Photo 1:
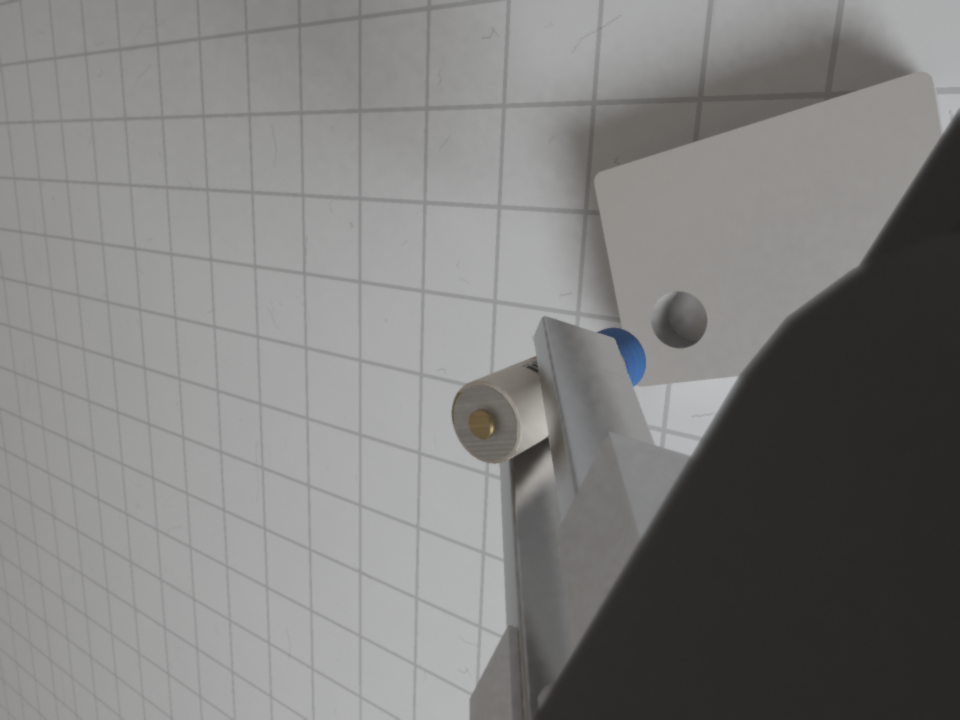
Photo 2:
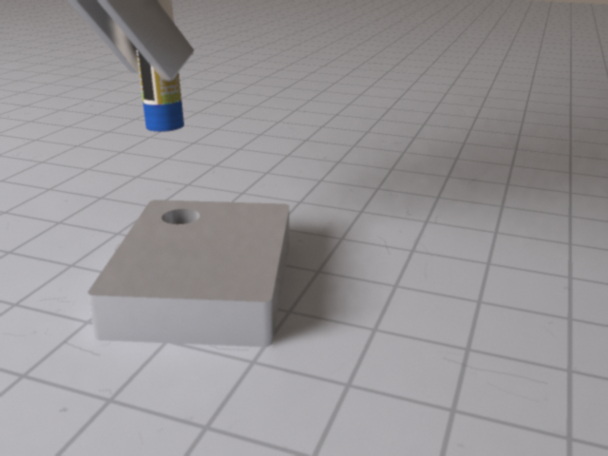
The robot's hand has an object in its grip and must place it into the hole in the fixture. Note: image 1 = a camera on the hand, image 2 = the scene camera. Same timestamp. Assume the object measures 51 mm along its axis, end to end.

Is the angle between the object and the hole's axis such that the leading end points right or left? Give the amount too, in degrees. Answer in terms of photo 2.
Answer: 1° right

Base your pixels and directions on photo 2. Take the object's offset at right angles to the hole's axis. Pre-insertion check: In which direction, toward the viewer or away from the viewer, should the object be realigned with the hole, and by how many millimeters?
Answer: Toward the viewer, 3 mm

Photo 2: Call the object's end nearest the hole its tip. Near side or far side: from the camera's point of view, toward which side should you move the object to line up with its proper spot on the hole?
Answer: Near side

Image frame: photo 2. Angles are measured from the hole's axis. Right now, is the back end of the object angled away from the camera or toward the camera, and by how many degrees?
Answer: Away from the camera, 2 degrees

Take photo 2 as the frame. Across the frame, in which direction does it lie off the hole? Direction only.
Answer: left

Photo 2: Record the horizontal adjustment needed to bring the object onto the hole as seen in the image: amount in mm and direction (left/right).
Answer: 3 mm right
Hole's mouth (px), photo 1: (678, 320)
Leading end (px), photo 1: (616, 359)
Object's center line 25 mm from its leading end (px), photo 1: (559, 386)
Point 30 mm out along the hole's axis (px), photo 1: (632, 337)
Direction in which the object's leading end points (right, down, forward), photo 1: [0.59, -0.21, 0.78]
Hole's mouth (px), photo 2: (180, 216)
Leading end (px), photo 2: (165, 127)
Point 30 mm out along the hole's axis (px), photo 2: (174, 144)
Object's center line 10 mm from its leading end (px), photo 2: (162, 101)
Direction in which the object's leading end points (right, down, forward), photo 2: [0.02, 0.92, 0.40]
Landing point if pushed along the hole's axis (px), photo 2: (172, 213)
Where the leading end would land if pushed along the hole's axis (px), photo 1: (672, 335)
